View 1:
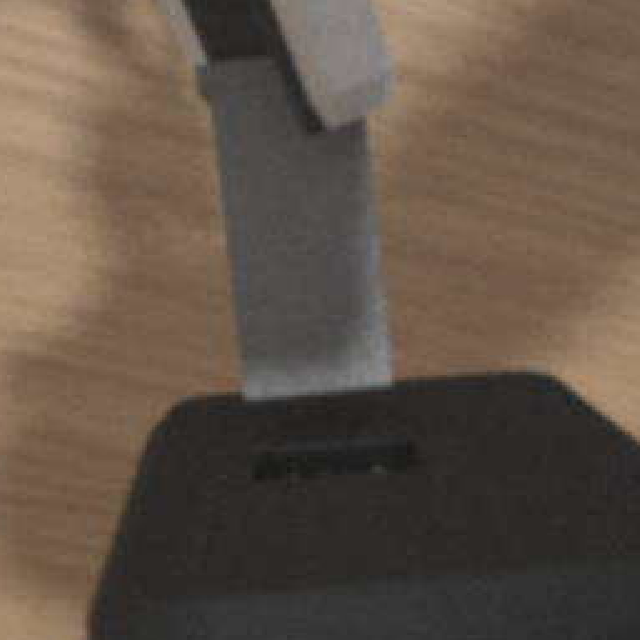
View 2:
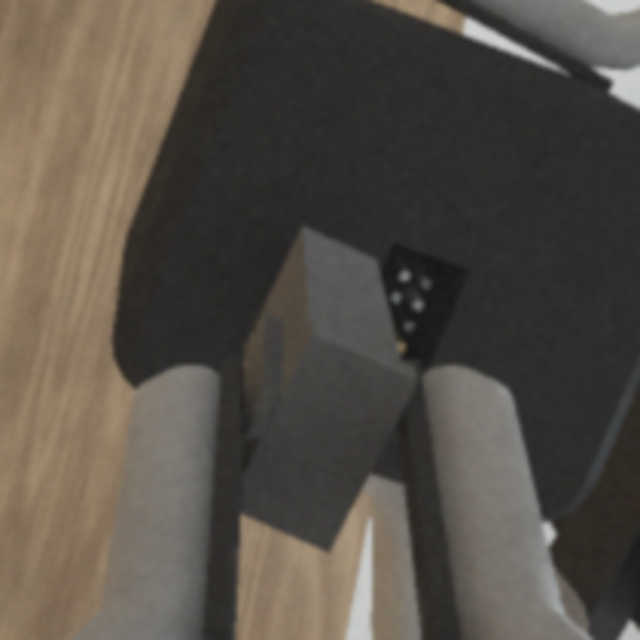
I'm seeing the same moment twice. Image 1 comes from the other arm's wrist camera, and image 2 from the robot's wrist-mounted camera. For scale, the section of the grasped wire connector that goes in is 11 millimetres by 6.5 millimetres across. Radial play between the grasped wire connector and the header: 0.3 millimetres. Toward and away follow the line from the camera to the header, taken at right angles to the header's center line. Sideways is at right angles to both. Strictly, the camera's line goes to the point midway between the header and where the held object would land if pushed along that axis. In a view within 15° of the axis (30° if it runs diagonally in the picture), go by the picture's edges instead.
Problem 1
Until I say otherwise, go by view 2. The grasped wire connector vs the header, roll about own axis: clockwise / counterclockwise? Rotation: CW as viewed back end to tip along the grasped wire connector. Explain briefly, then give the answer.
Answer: Across its tip, its midline runs from (273, 284) to (346, 317)
Matched to the header, that would run from (272, 286) to (347, 314)
So it's rolled about 4° clockwise
So: Clockwise

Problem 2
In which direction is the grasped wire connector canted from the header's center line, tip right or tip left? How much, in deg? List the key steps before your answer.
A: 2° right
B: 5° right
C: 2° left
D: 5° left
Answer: Tip at (310, 300)
20 mm back along its center line: (318, 412)
If it were straight, that would be at (345, 410)
The difference has a component of 25.2 px left
At about 15.44 px/mm, that's 25.2 / 15.44 = 1.6 mm
Its back end leans asin(1.6 / 20) = 5° that way, so its tip points right
So: B

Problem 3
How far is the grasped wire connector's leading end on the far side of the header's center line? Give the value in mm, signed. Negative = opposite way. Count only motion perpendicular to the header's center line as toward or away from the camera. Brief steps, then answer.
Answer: View 2: tip at (310, 300), header at (406, 318)
View 1: tip at (319, 387), header at (336, 457)
Let g be the gap along the axis, d the offset away from view 2's camera, and s the offset to the right in view 2
s ≈ -6.7 mm
In view 2 it looks -4.6 mm out along the axis: 0.4 g + 0.91 d + 0.07 s = -4.6
In view 1 it looks 5.6 mm out along the axis: 0.95 g - 0.23 d - 0.21 s = 5.6
Solving: g = 3.0 mm, d = -5.9 mm
So: -5.9

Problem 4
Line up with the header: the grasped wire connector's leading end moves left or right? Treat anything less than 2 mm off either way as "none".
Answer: Right

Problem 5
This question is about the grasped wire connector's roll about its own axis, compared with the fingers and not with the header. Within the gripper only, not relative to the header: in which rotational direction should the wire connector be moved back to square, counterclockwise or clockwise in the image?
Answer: Counterclockwise

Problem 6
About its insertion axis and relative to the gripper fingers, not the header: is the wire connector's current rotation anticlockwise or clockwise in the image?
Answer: clockwise
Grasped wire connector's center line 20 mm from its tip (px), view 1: (290, 124)
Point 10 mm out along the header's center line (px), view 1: (327, 316)
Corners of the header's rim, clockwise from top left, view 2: (392, 242), (470, 269), (419, 393), (342, 366)
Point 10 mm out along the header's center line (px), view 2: (431, 366)
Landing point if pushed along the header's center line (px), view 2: (306, 288)
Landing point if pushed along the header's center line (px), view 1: (321, 423)

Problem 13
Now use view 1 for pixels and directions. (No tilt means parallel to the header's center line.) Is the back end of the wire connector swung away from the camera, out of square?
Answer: Yes

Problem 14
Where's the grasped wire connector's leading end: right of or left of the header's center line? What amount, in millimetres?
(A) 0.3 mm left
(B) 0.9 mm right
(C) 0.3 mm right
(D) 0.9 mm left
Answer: D

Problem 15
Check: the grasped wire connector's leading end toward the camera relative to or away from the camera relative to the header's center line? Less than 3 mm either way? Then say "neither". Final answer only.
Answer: Away
